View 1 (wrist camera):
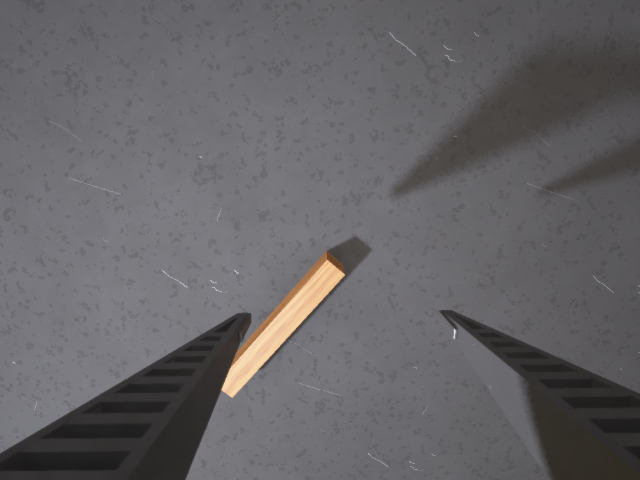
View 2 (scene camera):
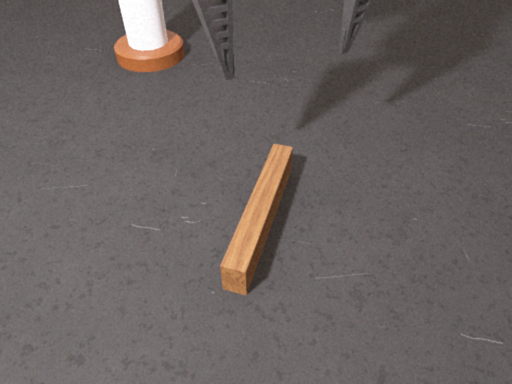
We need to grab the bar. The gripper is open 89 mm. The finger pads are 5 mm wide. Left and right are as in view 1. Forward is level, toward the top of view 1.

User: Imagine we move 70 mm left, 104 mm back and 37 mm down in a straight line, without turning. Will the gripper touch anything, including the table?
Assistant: No.
